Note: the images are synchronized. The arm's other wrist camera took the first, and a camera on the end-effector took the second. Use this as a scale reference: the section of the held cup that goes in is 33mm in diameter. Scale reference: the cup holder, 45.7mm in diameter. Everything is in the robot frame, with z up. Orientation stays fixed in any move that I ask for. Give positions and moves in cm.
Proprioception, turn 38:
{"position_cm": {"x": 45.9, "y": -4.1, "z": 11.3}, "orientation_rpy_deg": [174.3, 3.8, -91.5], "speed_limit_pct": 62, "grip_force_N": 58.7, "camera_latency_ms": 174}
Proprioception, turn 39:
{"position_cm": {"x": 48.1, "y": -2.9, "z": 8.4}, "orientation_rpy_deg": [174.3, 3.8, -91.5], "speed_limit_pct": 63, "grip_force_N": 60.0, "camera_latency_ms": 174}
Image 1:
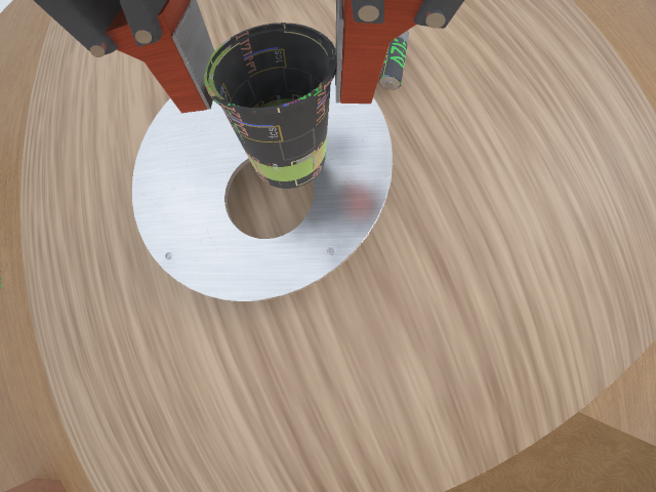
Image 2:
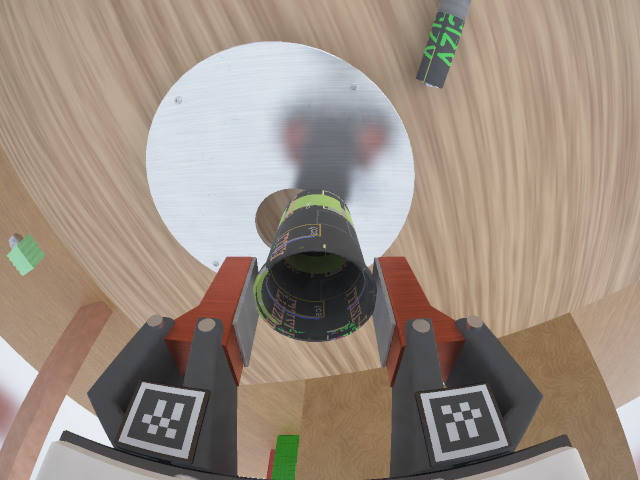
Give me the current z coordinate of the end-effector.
8.4 cm
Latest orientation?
[174.3, 3.8, -91.5]
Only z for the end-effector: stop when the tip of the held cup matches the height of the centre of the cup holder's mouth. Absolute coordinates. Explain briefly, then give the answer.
Now at {"x": 48.1, "y": -2.9, "z": 8.4}
Move by {"x": 0.0, "y": 0.0, "z": -1.4}
x: 48.1 + 0.0 = 48.1
y: -2.9 + 0.0 = -2.9
z: 8.4 - 1.4 = 7.0
=> {"x": 48.1, "y": -2.9, "z": 7.0}
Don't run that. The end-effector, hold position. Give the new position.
{"x": 48.1, "y": -2.9, "z": 8.4}
